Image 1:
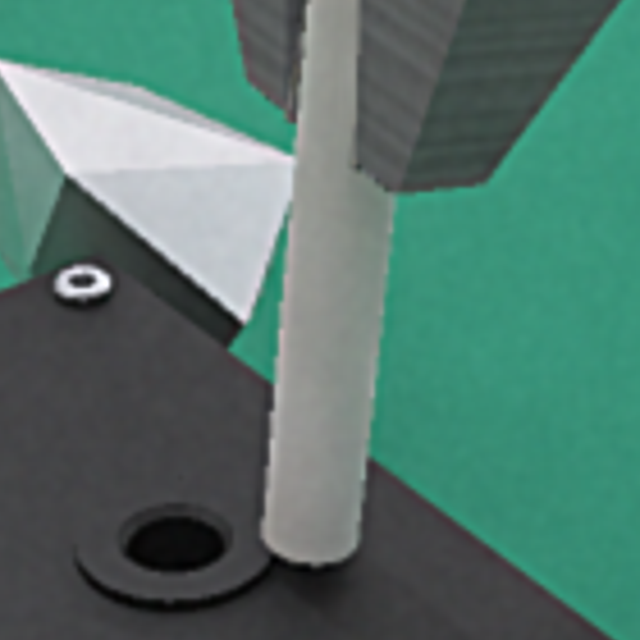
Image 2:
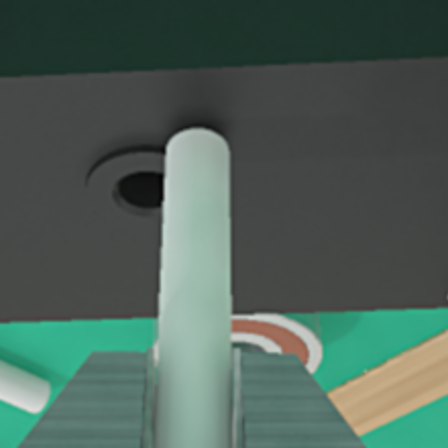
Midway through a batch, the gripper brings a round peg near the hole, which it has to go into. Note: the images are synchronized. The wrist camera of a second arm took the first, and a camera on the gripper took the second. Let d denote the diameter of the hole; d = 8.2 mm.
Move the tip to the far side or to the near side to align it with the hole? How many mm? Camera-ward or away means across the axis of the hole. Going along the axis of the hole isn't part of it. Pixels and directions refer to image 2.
Far side, 9.4 mm
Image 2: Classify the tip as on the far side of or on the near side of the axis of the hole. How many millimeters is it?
Near side, 9.4 mm
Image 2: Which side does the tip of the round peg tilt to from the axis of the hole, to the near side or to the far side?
Far side
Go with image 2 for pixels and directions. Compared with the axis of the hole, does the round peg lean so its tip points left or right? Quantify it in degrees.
Right, 1°
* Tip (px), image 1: (310, 536)
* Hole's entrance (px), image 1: (175, 537)
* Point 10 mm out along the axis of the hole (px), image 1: (171, 438)
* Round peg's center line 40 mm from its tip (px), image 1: (354, 85)
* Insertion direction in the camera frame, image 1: [-0.01, 0.74, 0.67]
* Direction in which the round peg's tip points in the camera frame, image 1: [-0.09, 0.78, 0.62]
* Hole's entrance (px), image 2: (148, 194)
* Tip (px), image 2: (197, 152)
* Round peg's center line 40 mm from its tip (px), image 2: (193, 417)
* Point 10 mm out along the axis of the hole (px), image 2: (145, 254)
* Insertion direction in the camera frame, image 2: [0.00, -0.81, 0.58]
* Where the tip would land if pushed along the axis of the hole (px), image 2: (197, 149)
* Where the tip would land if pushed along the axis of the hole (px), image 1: (310, 542)
